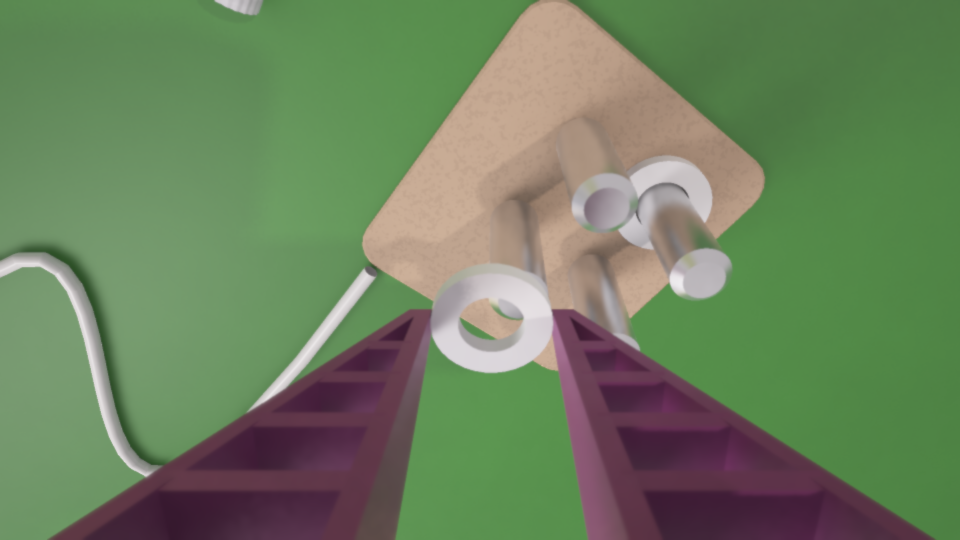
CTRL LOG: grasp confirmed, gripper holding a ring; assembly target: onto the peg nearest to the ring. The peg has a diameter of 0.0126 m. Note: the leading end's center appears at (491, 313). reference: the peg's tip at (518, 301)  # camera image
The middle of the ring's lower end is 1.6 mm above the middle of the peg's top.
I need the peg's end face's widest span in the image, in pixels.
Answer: 41 px
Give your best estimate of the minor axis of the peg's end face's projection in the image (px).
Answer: 34 px
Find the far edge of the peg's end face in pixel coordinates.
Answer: (518, 318)
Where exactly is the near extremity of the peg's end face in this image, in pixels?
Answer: (518, 284)
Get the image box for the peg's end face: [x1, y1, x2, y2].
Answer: [498, 284, 539, 318]
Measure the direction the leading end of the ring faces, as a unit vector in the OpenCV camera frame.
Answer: [0.00, -0.51, 0.86]
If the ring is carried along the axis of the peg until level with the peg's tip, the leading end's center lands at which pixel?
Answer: (491, 309)
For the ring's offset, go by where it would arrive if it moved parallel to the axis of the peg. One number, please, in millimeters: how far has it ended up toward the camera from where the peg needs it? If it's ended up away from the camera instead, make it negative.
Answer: -1.8 mm
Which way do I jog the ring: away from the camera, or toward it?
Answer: toward
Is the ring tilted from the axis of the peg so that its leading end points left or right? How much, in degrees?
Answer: 0°
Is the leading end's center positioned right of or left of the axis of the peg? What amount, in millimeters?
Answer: left, 5.7 mm
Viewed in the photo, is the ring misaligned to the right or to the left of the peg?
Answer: Left
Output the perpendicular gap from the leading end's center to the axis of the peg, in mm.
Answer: 6.0 mm
